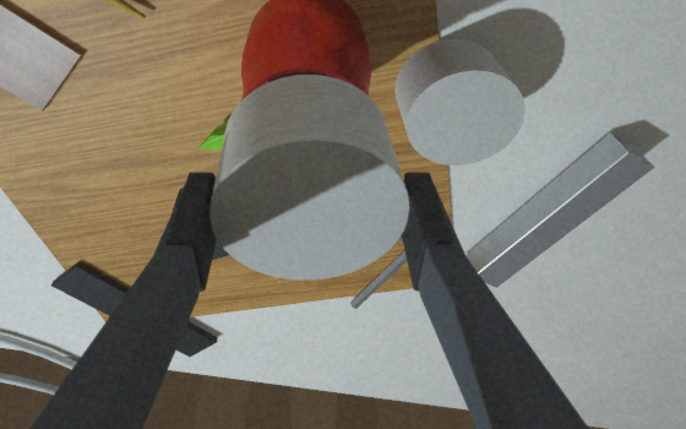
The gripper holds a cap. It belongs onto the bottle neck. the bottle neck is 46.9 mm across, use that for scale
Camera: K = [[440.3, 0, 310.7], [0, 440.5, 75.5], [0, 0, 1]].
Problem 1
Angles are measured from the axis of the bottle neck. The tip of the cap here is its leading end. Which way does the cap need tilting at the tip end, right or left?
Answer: Right

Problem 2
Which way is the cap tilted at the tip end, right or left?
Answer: Left

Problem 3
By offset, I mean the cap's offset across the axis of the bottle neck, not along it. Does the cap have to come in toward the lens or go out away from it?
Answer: out

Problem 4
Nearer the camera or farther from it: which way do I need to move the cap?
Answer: Farther from it.

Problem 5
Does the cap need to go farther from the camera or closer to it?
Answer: Farther from the camera, by 4 mm.
